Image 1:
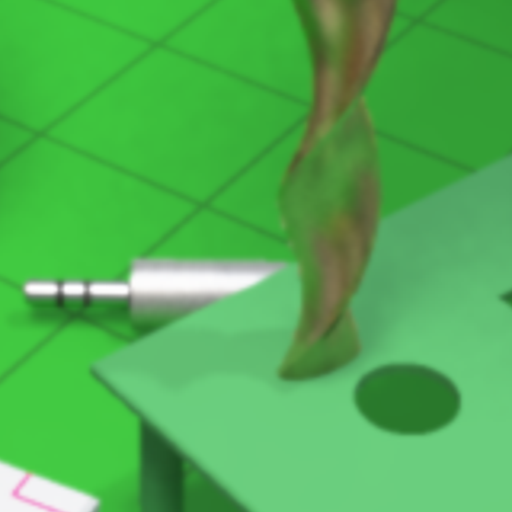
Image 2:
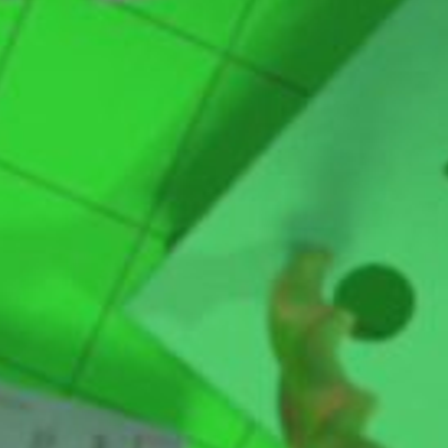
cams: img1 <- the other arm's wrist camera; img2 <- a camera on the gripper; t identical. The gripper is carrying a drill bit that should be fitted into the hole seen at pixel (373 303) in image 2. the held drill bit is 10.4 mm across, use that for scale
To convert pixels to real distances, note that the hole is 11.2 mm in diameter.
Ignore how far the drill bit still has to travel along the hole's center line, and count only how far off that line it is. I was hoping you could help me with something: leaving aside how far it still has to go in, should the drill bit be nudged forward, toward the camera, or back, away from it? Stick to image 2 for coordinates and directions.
back

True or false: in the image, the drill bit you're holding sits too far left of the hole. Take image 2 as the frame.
True

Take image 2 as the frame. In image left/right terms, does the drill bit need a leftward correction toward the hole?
No
